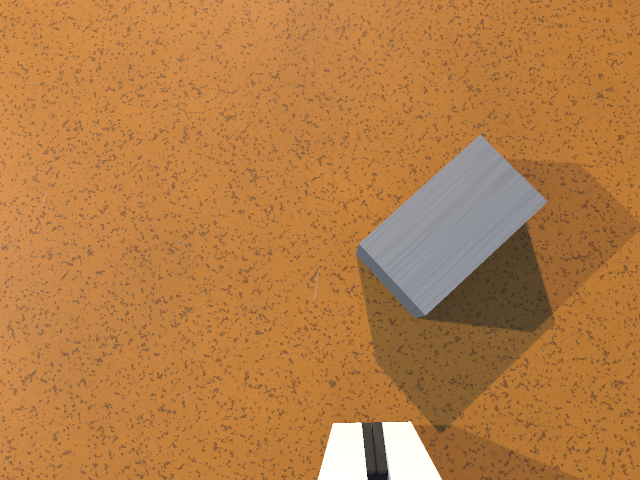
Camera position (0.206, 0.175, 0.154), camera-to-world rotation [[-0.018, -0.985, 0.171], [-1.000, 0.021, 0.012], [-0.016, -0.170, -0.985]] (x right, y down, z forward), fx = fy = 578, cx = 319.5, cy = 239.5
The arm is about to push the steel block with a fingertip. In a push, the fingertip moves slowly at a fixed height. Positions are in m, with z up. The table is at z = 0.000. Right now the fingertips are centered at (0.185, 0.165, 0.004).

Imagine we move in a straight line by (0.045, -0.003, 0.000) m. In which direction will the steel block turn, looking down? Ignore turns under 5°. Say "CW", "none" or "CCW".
CW
